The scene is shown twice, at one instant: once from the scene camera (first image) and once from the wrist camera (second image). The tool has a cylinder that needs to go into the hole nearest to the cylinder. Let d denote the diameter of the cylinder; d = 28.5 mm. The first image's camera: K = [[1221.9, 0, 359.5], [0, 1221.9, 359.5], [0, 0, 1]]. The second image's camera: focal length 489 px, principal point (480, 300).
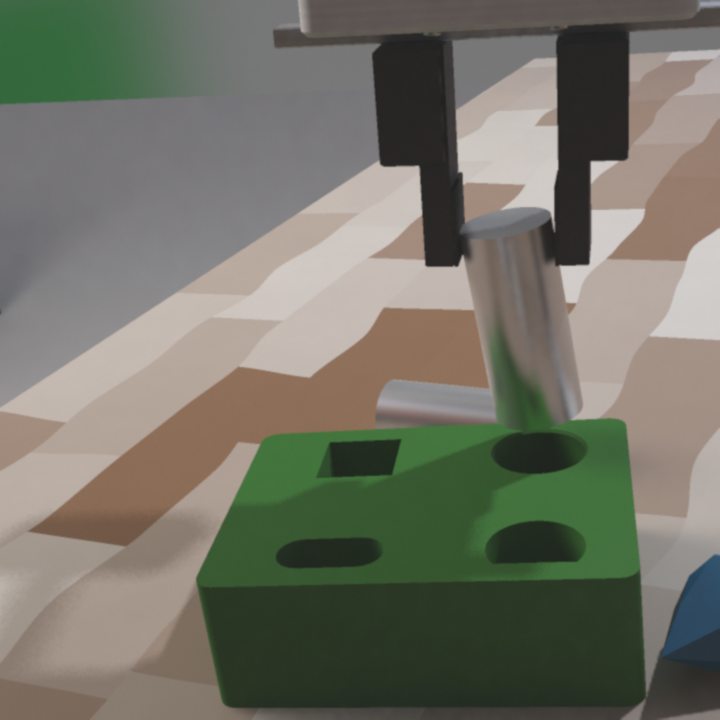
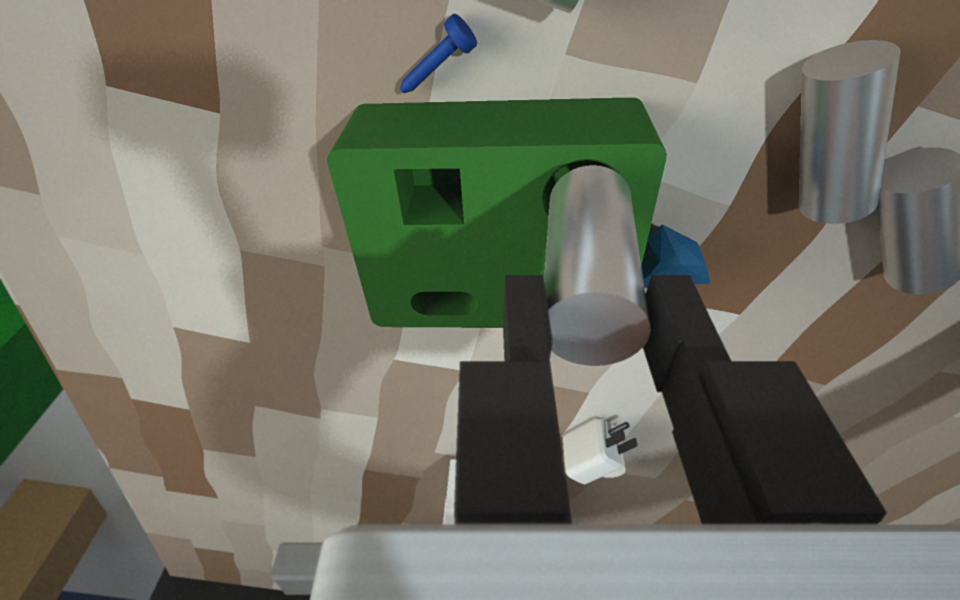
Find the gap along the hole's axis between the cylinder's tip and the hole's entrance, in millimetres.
12.1 mm

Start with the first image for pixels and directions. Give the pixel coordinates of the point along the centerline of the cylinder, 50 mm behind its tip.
(512, 266)

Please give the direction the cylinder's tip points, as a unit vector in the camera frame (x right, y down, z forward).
[0.22, 0.90, 0.37]

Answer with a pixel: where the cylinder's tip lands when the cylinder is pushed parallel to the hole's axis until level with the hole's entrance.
(541, 443)

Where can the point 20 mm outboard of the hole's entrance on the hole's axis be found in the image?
(534, 394)

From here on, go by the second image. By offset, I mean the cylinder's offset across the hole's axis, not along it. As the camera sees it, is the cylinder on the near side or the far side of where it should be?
the near side

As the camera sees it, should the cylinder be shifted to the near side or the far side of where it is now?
the far side

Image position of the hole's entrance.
(582, 196)

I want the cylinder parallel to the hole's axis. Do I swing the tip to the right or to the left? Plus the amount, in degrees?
Left, 5°

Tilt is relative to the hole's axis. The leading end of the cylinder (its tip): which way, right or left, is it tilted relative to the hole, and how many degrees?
Right, 5°

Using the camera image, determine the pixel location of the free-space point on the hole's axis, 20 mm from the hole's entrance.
(588, 226)

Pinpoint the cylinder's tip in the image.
(589, 201)

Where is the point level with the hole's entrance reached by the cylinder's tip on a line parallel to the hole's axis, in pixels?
(586, 184)

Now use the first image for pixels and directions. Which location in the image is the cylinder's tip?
(539, 409)

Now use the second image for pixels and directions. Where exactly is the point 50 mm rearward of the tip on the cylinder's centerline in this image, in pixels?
(592, 295)

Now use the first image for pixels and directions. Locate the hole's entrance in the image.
(539, 450)

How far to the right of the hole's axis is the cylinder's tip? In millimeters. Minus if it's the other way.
1.0

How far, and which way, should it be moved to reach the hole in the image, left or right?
1.0 mm left

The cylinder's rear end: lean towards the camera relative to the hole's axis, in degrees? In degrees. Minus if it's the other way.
0

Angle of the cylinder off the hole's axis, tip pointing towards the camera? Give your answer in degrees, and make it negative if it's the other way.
0
